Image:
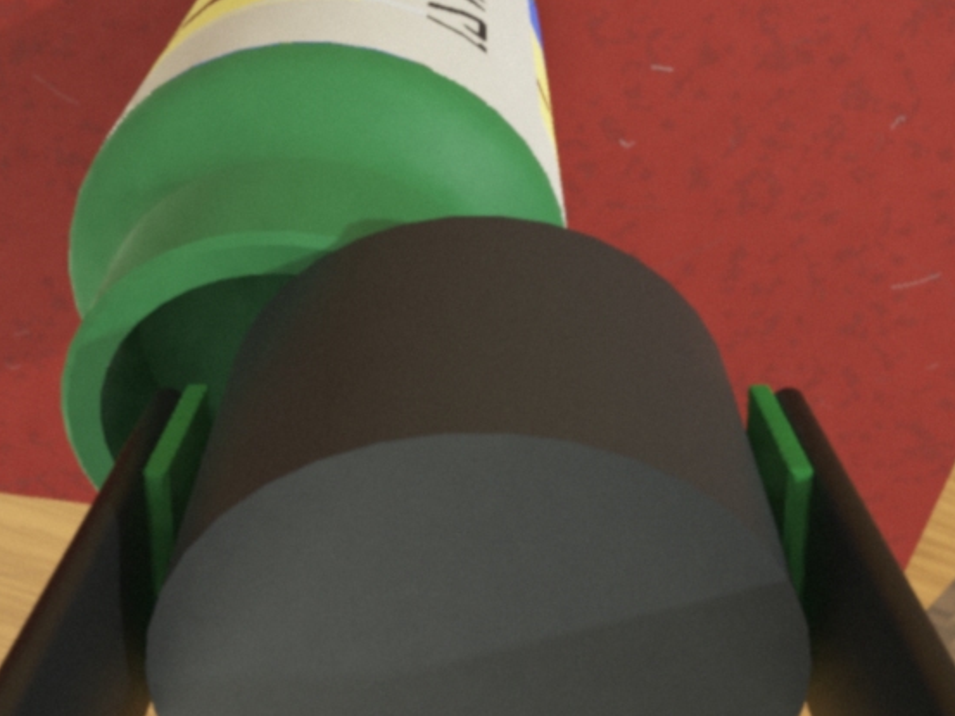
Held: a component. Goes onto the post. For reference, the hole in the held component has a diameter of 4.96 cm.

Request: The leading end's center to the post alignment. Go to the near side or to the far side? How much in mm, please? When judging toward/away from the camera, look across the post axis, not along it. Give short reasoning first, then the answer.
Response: Leading end at [478, 429], post at [288, 428]
Gap along the axis ≈ 0.4 mm
Pushed straight on, it lands at [478, 427]
Its miss has a component of 18.6 px to the near side
Scale that way ≈ 7.33 px/mm
Offset = 18.6 / 7.33 = 2.5 mm
Answer: 2.5 mm to the far side

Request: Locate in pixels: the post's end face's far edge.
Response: [278, 582]

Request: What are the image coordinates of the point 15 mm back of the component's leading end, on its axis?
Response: [478, 546]

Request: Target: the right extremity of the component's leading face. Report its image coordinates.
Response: [725, 453]

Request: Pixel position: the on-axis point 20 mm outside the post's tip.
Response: [251, 591]

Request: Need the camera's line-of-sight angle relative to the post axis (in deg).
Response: 44

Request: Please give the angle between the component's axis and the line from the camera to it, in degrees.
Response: 43

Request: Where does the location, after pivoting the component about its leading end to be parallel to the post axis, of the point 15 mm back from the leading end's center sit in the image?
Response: [478, 547]
